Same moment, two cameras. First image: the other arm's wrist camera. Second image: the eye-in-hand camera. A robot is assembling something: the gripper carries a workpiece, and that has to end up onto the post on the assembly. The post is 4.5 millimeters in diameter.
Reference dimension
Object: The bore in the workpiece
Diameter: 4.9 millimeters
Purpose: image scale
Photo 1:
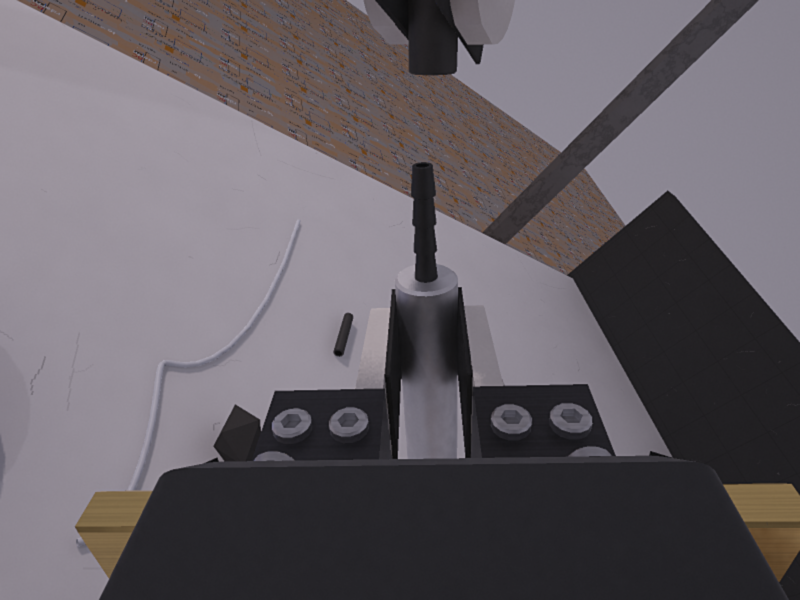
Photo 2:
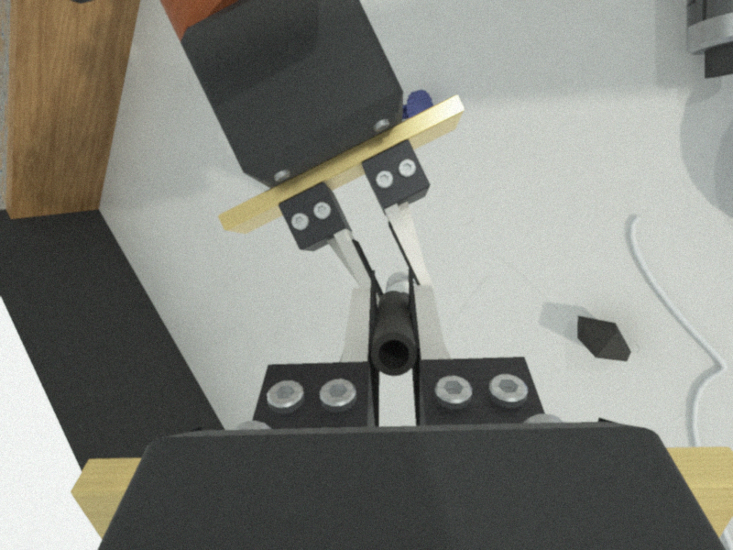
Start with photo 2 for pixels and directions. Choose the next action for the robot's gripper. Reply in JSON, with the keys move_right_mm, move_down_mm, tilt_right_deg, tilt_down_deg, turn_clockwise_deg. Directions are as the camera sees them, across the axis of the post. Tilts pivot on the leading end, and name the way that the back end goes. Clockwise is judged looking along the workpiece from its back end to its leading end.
{"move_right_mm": 3.2, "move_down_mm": 1.9, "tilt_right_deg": 0, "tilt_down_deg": -5, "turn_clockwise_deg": 0}
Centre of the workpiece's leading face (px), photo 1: [432, 73]
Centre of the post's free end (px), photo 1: [422, 165]
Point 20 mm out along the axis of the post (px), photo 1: [418, 35]
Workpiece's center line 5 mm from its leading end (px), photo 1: [433, 36]
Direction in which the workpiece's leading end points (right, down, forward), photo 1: [0.01, 0.88, 0.47]
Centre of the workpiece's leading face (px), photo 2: [393, 305]
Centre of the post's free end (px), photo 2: [404, 306]
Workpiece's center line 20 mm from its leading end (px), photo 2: [393, 324]
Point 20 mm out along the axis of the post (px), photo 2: [407, 315]
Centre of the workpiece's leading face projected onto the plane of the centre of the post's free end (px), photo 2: [393, 299]
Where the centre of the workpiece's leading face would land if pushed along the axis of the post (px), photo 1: [434, 170]
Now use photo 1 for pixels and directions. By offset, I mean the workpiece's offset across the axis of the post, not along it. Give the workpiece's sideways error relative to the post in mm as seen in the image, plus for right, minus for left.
+2 mm
